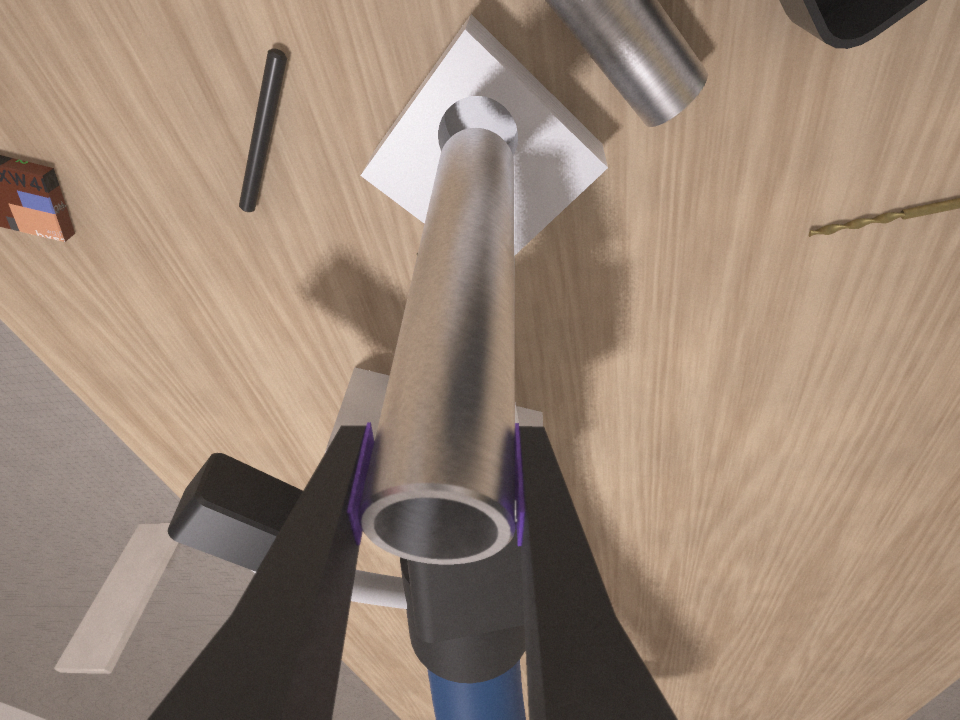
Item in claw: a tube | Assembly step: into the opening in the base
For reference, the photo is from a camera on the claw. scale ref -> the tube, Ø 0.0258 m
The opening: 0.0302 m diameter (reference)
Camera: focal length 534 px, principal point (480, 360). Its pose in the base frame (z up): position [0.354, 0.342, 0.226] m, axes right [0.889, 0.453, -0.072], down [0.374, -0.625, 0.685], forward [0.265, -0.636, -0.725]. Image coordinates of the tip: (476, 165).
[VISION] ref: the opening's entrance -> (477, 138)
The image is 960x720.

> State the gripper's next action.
It's lined up and straight, so slide it straight in.
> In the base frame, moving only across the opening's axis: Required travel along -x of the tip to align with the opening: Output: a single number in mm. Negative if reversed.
1.4
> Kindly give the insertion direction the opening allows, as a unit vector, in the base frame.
[0.00, 0.00, -1.00]
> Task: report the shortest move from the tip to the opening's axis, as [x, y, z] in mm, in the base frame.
[-1.4, 0.0, 0.0]
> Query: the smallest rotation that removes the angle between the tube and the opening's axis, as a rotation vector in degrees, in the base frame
[0, -2, 0]
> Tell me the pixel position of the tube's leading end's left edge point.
(439, 158)
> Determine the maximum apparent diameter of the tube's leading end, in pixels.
75 px
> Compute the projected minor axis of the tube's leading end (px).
72 px
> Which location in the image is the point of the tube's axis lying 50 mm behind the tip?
(467, 244)
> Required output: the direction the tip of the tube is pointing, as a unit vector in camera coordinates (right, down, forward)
[0.04, -0.70, 0.72]
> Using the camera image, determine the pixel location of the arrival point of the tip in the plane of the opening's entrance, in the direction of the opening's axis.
(481, 140)
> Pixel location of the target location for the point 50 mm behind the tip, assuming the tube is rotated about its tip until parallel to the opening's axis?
(462, 241)
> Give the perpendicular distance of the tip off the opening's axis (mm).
1.4 mm
